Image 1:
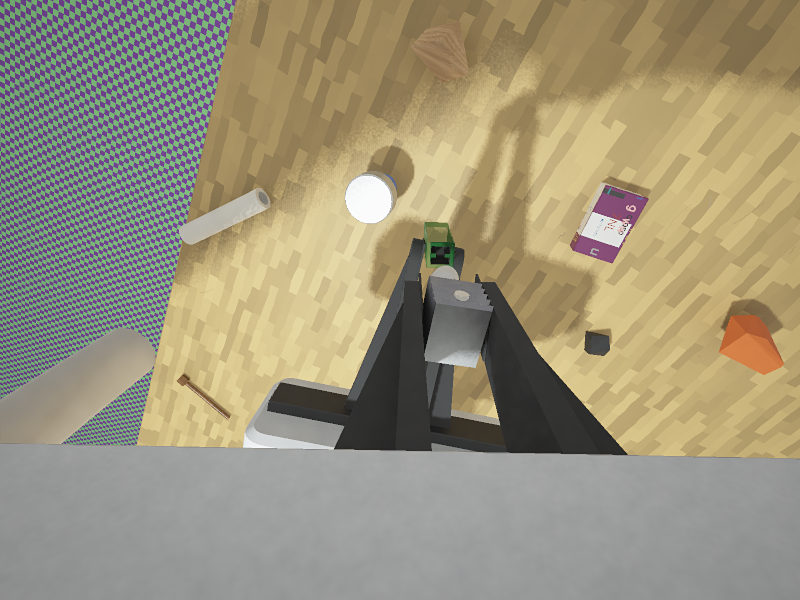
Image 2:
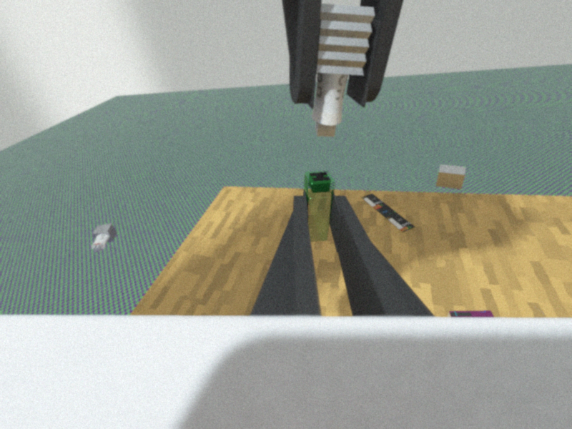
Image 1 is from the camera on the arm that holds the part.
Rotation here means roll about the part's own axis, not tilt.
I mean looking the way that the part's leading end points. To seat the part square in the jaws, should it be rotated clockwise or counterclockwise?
counterclockwise
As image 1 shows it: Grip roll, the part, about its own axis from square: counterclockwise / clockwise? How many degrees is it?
9° clockwise
